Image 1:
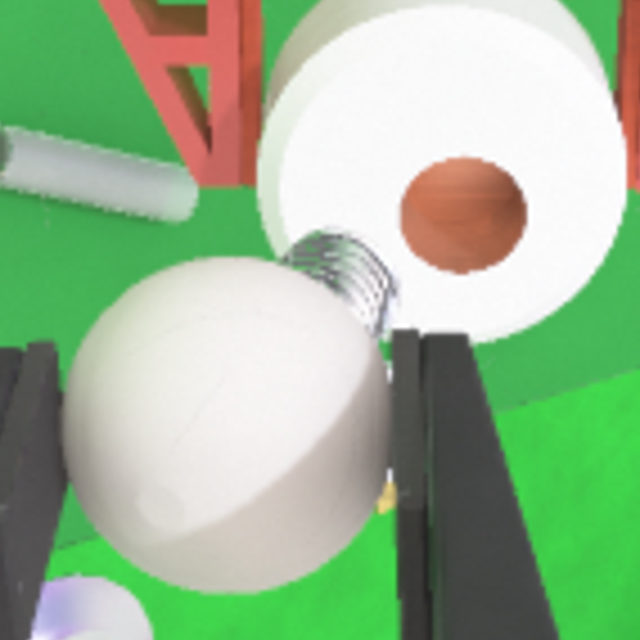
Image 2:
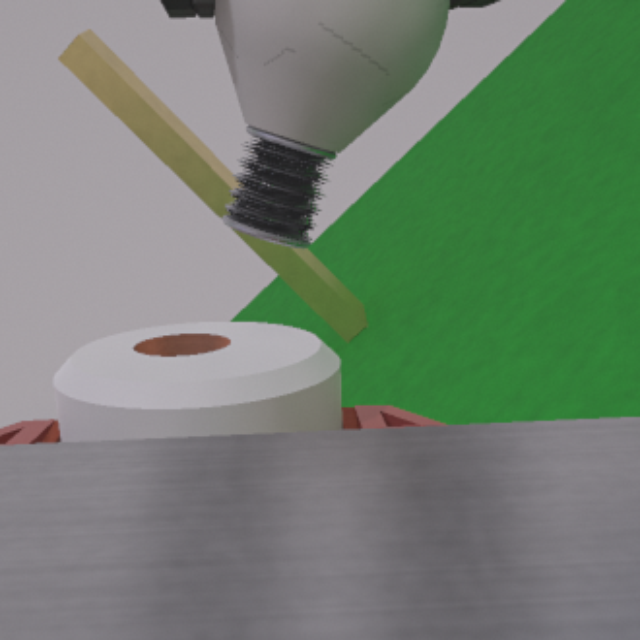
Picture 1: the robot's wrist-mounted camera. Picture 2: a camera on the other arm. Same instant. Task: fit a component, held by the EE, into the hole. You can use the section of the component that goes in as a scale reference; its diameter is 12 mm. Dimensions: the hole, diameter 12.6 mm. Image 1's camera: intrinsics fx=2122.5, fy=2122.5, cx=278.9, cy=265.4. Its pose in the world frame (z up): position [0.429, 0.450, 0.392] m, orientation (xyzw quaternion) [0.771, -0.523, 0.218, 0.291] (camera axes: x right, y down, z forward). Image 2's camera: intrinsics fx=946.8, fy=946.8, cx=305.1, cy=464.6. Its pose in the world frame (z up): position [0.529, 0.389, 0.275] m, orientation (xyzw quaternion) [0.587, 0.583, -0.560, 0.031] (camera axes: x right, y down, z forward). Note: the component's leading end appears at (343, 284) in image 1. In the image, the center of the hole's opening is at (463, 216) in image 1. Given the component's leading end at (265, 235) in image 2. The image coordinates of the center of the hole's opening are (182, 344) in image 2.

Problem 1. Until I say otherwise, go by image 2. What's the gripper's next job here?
Swing the component's rear end 19 degrees to the left, pivoting on its leading end. Move the component 11.5 mm to the left. Then slide it straight in.
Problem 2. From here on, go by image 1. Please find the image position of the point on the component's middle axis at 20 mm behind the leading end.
(264, 381)
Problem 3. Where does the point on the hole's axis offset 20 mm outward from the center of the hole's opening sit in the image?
(471, 307)
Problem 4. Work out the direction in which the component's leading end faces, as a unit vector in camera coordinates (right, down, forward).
[0.36, -0.40, 0.84]
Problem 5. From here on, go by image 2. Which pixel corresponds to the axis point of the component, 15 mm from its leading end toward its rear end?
(299, 113)
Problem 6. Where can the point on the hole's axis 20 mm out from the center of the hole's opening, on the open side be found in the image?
(168, 183)
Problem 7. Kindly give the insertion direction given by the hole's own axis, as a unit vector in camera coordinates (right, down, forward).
[0.04, 0.93, 0.35]
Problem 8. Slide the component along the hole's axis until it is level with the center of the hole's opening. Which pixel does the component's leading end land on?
(271, 338)
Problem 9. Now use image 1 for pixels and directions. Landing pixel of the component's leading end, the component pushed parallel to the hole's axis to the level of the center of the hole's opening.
(345, 225)
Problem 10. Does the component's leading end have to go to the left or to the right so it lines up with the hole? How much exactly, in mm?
11.5 mm right
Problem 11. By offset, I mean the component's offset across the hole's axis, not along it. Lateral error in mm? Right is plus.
-11.5 mm
